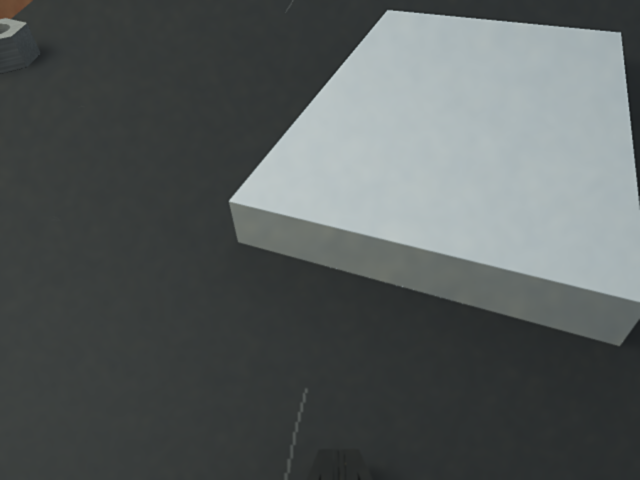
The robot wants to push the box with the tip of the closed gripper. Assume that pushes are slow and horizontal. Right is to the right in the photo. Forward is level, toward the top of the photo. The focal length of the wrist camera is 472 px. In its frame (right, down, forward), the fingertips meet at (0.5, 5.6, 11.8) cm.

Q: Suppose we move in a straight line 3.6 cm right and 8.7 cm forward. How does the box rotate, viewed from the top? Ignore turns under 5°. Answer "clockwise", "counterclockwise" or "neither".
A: neither
